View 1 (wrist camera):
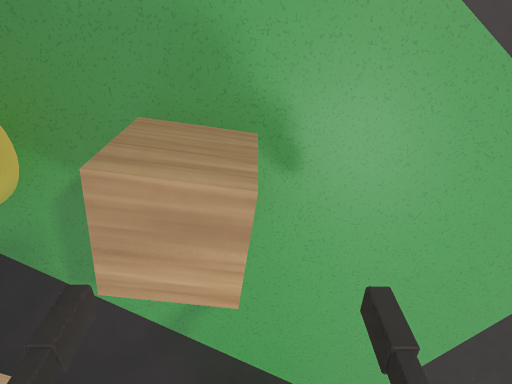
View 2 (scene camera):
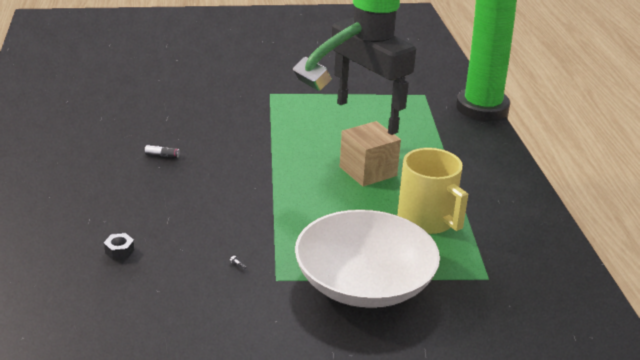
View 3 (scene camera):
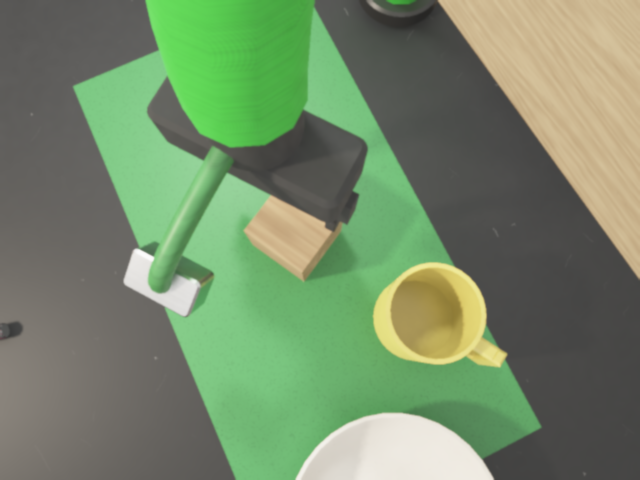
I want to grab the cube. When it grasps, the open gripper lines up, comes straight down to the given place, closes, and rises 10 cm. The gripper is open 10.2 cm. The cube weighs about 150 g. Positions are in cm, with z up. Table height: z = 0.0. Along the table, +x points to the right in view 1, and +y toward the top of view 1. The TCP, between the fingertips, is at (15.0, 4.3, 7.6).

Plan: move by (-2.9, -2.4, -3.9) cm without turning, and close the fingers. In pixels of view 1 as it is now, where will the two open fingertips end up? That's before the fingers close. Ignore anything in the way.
(85, 271) and (278, 272)

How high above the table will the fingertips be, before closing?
3.8 cm

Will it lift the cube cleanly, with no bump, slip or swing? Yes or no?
No

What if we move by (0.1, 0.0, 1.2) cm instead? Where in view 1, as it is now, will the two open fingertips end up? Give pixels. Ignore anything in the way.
(82, 324) and (374, 326)

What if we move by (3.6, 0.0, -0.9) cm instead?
(193, 278) and (442, 280)
